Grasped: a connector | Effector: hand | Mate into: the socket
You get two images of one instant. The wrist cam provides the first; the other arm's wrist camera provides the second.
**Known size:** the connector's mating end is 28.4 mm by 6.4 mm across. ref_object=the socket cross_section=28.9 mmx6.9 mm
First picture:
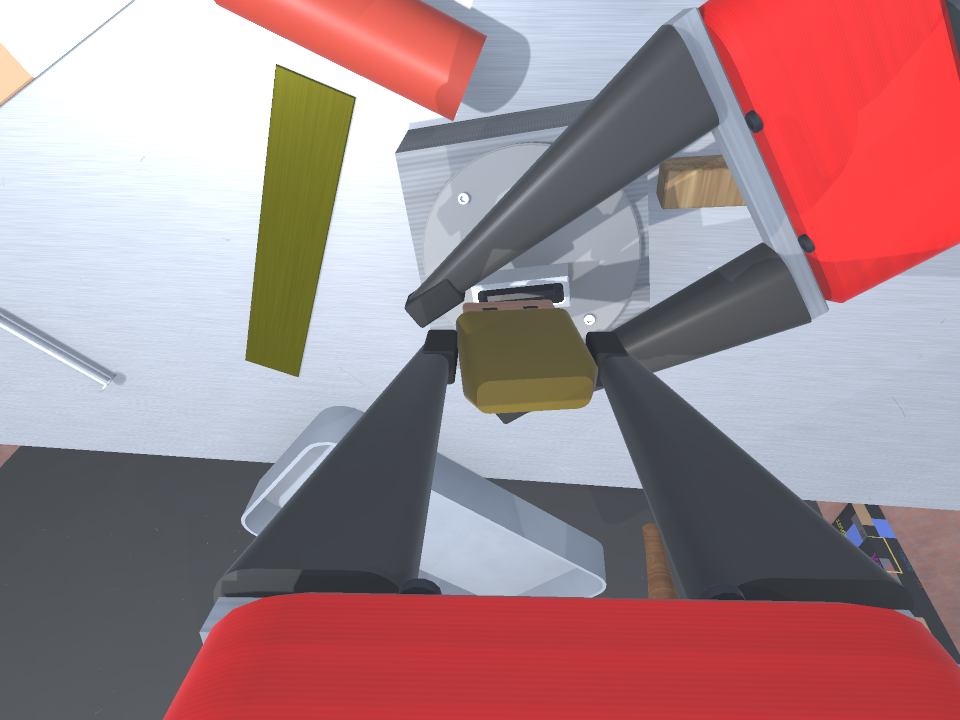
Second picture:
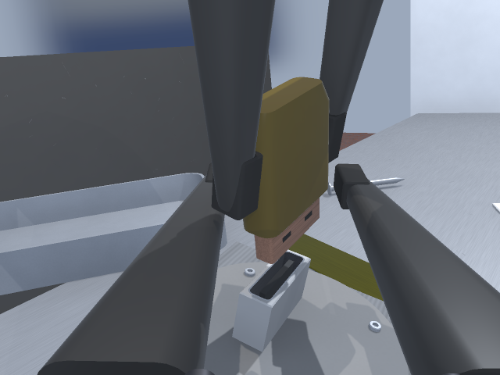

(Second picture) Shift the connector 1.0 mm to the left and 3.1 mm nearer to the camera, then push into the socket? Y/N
No. Tilt the connector's tail end 11.5° to the right and 9.6° further from the camera, pivoting on its tip. Roll it 9.0° anticlockwise, as seen from its tail end. Then make that move, and push it straight in.
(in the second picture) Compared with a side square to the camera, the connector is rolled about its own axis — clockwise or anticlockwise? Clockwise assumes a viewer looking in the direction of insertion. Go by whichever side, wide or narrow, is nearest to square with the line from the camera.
clockwise
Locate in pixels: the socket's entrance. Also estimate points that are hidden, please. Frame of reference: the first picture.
(520, 296)
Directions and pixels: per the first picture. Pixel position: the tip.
(507, 310)
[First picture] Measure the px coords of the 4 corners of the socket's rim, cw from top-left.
(476, 291), (562, 282), (564, 302), (479, 310)
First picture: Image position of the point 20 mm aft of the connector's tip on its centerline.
(517, 341)
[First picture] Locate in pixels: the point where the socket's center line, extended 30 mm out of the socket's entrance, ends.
(513, 330)
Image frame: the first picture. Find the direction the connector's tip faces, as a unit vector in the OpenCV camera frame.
[-0.10, -0.52, 0.85]
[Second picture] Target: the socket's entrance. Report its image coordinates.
(278, 273)
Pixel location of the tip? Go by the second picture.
(289, 236)
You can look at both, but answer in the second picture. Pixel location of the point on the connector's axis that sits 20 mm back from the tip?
(287, 181)
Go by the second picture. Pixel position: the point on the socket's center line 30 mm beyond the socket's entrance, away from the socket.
(296, 188)
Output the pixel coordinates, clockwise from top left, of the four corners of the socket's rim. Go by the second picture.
(286, 251), (304, 258), (269, 301), (248, 291)
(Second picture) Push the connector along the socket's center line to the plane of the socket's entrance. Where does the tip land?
(282, 269)
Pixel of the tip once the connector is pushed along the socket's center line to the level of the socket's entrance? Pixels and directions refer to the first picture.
(510, 297)
